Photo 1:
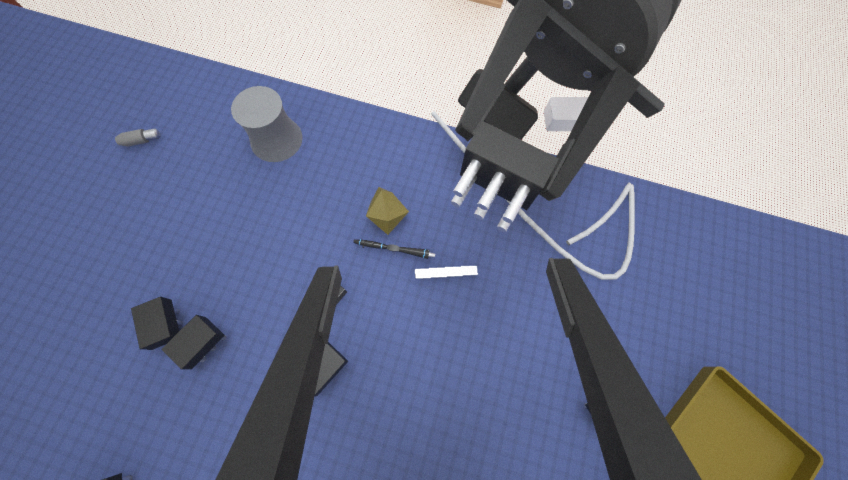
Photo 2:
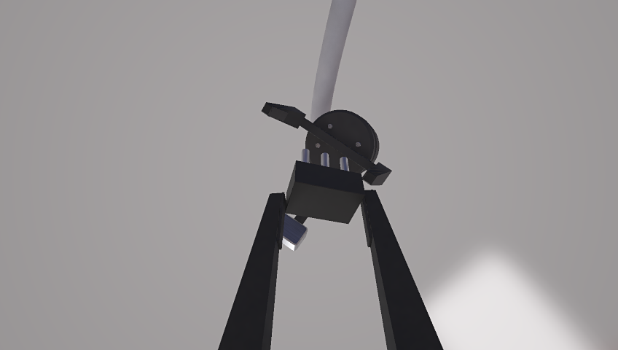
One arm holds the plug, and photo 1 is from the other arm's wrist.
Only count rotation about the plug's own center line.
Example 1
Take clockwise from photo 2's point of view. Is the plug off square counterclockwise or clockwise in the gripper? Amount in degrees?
Clockwise, 18°

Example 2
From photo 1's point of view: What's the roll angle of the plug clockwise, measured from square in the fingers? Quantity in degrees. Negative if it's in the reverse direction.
-18

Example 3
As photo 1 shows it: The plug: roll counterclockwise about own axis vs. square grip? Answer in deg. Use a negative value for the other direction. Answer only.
18

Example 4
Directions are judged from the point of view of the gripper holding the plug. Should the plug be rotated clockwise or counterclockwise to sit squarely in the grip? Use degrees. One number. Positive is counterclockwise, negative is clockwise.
18
